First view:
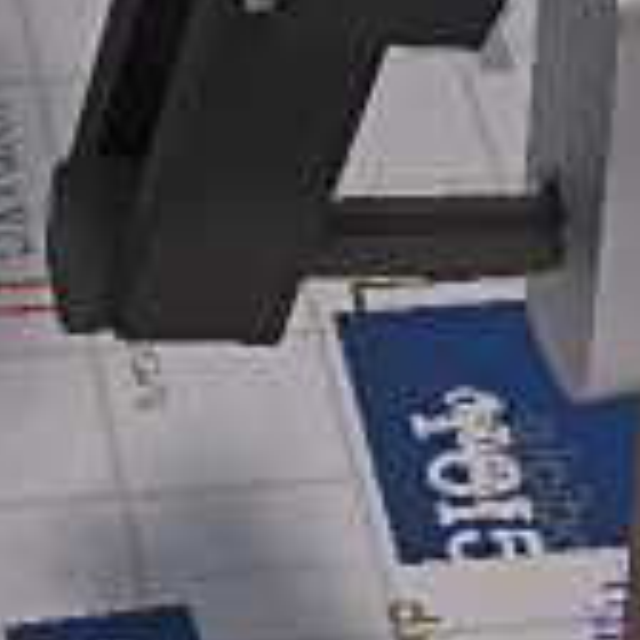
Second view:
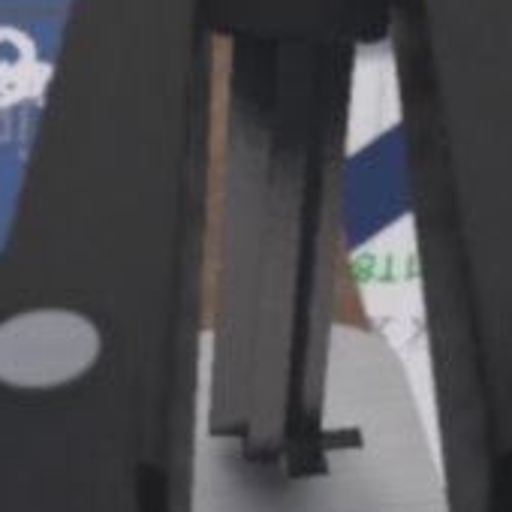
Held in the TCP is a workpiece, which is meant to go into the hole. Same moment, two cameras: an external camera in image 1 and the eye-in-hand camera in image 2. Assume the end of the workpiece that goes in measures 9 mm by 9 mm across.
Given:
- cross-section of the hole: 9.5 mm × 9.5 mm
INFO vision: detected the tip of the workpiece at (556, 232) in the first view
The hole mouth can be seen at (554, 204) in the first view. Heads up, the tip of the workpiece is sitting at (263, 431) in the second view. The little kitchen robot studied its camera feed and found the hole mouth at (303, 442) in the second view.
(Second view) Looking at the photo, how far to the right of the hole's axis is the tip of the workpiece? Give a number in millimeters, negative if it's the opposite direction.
-3.1

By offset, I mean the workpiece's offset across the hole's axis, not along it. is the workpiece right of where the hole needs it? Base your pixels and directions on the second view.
no

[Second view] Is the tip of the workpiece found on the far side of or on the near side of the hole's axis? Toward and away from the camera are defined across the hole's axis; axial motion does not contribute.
Far side

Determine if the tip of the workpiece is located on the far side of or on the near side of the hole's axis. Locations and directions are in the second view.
Far side

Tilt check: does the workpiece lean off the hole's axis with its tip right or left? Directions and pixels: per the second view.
Left

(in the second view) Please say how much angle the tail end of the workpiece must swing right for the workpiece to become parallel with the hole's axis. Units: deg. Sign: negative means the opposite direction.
-5

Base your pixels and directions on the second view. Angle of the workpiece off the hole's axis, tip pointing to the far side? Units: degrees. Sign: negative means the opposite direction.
3
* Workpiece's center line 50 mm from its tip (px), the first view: (80, 246)
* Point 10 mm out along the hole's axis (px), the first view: (461, 217)
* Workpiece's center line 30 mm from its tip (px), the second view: (290, 90)
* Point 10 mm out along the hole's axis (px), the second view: (300, 331)
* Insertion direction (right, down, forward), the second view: [0.00, 0.95, 0.32]
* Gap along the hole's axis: 0.6 mm
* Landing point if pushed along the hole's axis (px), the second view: (264, 437)
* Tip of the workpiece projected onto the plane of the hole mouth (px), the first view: (561, 231)
